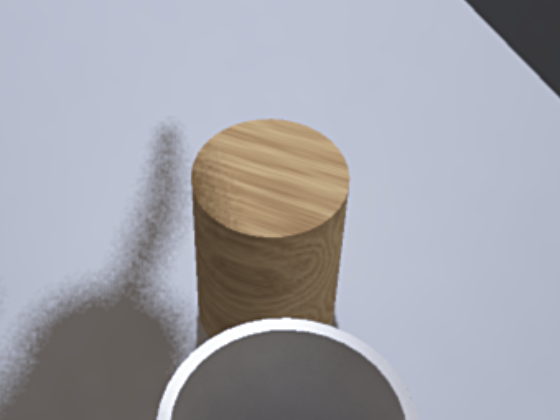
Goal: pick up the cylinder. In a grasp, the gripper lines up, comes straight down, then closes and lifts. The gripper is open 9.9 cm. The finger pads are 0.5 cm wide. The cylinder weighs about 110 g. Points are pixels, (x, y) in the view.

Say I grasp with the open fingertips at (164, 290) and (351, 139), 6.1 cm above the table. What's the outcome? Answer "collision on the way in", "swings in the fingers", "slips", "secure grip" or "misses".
secure grip
